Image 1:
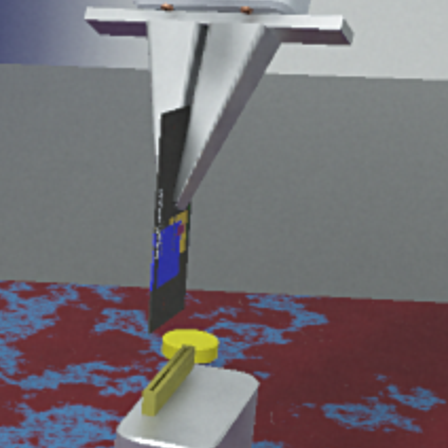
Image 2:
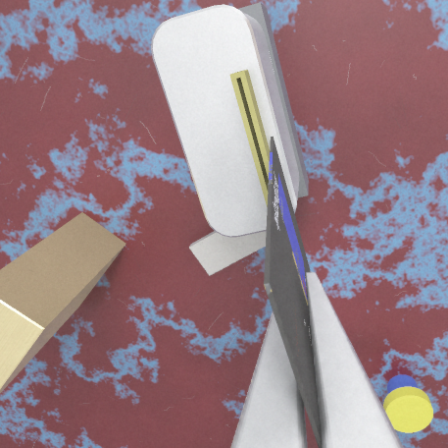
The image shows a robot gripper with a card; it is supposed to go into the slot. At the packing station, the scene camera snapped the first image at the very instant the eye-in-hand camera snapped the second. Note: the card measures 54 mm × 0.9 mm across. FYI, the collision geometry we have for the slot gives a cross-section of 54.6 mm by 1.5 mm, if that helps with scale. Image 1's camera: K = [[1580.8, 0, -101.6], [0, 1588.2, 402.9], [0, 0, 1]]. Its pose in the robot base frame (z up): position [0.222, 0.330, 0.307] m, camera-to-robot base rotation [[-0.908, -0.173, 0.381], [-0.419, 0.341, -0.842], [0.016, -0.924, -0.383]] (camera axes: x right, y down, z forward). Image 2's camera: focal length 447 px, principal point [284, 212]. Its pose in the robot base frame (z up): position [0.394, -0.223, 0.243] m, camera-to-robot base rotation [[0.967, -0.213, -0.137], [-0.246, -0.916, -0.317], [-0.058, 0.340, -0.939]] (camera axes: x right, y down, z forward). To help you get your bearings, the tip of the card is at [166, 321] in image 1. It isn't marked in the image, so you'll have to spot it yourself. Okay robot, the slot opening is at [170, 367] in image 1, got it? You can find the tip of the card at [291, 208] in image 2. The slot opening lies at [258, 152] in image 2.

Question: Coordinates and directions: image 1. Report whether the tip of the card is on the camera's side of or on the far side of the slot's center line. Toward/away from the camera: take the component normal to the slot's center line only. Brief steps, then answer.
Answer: Image 1: tip at [166, 321], slot at [170, 367]
Image 2: tip at [291, 208], slot at [258, 152]
Let g be the gap along the axis, d the offset away from image 1's camera, and s the offset to the right in image 1
s ≈ -3.1 mm
In image 1 it looks 18.8 mm out along the axis: 0.94 g + 0.35 d = 18.8
In image 2 it looks 19.4 mm across the axis (right is positive): 0.84 d - 0.55 s = 19.4
Solving: g = 12.2 mm, d = 21.1 mm
So: far side

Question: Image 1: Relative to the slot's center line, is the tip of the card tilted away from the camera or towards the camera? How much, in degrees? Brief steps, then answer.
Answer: If it were straight, the card would be seen about 71° from end-on
It's seen about 78° from end-on
Its tail end leans 78 - 71 = 7° away from the camera, so its tip points towards the camera
So: towards, 7°

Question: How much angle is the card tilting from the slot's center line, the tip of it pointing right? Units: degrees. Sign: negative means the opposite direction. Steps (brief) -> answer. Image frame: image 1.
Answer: Tip at [166, 321]
50 mm back along its center line: [174, 199]
If it were straight, that would be at [176, 202]
The difference has a component of 2.9 px left
At about 2.54 px/mm, that's 2.9 / 2.54 = 1.1 mm
Its tail end leans asin(1.1 / 50) = 1° that way, so its tip points right
So: 1

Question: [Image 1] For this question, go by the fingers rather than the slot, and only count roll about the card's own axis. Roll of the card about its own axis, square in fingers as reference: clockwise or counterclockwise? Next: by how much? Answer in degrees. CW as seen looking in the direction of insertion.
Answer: counterclockwise, 10°

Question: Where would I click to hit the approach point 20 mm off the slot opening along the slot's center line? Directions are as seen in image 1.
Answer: [174, 320]

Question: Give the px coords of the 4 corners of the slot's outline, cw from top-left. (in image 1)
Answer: [186, 346], [189, 347], [153, 390], [149, 389]

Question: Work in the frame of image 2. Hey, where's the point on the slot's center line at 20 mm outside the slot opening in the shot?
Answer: [252, 165]

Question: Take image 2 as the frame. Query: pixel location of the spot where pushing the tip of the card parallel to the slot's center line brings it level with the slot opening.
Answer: [293, 197]

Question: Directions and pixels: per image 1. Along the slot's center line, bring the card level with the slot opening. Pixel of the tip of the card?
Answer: [164, 349]

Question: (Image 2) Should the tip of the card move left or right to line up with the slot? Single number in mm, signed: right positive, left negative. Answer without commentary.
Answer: -17.0

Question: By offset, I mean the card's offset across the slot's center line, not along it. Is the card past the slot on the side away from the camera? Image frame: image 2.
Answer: Yes

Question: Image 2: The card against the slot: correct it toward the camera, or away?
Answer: toward the camera
